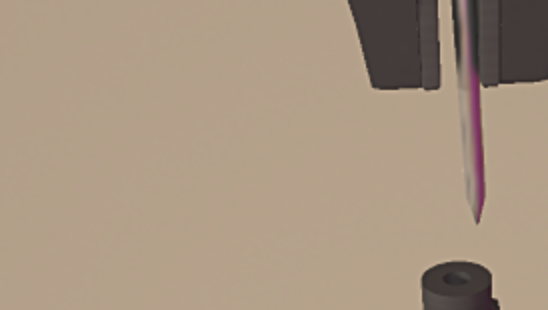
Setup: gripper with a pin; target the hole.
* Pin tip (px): (477, 223)
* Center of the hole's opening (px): (456, 278)
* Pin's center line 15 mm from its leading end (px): (470, 114)
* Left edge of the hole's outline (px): (442, 278)
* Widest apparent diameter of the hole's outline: 28 px
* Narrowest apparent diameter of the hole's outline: 14 px
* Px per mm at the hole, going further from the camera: 3.5
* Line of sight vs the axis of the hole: 61°
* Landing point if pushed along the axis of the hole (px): (478, 271)
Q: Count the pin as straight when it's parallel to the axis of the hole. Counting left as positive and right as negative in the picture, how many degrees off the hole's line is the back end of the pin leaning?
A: 2°
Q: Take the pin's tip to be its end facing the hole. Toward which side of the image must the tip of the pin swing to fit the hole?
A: Left
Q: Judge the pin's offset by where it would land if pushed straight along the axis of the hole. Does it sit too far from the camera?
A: Yes.
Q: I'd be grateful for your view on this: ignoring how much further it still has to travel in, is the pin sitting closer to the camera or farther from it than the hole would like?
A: farther
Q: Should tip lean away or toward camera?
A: toward
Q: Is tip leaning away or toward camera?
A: away
